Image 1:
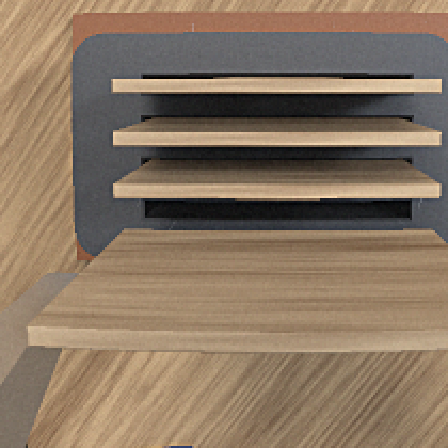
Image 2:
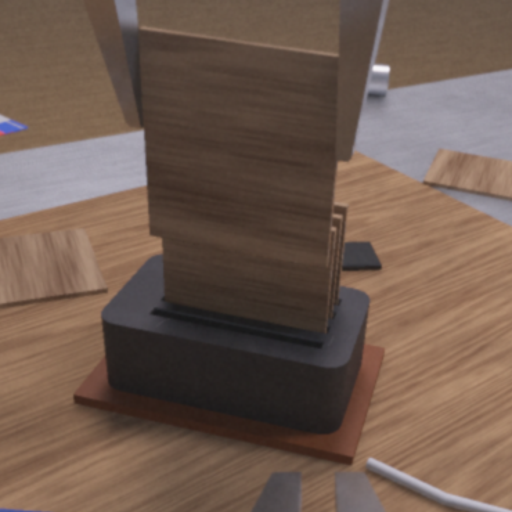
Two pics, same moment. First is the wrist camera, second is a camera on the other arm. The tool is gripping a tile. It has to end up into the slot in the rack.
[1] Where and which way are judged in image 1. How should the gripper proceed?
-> It's lined up and straight, so slide it straight in.
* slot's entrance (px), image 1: (277, 210)
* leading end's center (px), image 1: (278, 237)
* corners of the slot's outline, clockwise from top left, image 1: (144, 201), (409, 201), (409, 218), (144, 217)
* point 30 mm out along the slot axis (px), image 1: (276, 237)
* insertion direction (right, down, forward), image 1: [0.00, -0.06, 1.00]
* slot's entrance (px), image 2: (236, 327)
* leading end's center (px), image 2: (237, 250)
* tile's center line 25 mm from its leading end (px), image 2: (239, 172)
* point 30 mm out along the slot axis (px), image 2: (237, 244)
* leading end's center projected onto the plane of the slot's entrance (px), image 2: (236, 328)
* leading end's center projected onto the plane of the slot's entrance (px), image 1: (278, 211)
